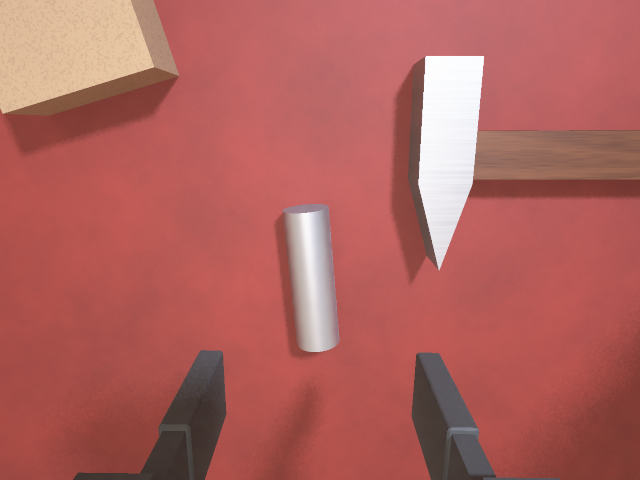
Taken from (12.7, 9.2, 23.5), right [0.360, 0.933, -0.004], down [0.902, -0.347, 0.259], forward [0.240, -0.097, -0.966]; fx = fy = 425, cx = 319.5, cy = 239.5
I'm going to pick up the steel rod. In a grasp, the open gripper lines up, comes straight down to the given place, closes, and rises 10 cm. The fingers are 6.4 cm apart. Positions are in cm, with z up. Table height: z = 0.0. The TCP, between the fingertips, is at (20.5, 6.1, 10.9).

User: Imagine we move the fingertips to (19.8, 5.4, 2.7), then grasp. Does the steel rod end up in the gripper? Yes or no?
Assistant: No
